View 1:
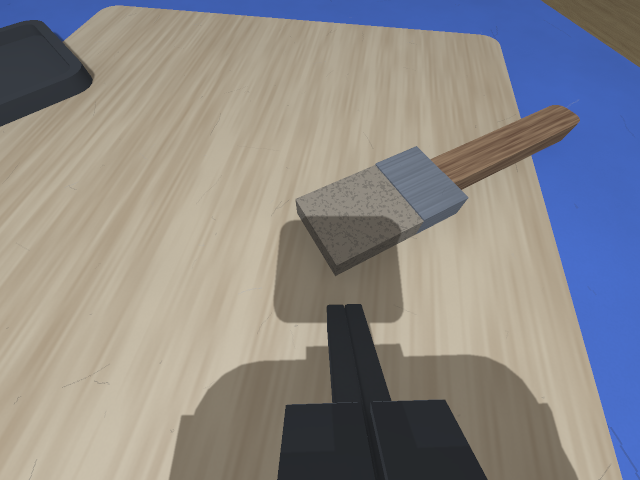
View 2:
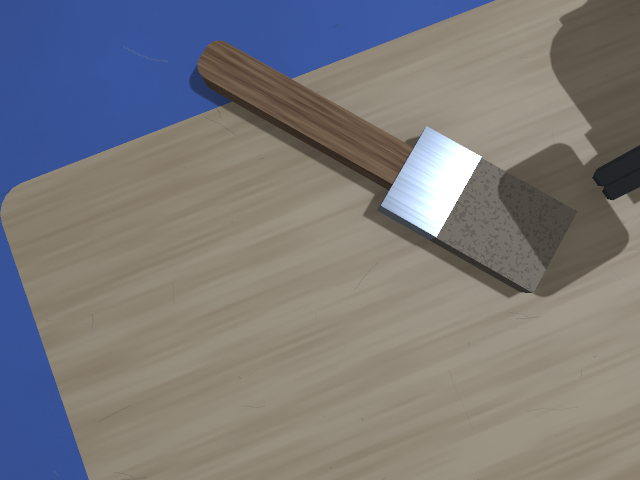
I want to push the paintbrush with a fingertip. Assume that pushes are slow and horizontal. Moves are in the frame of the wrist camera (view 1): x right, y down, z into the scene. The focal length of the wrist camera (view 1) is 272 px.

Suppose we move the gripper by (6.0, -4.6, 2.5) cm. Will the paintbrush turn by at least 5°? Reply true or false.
false

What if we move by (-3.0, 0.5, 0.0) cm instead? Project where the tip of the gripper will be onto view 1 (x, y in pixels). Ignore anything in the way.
(268, 326)
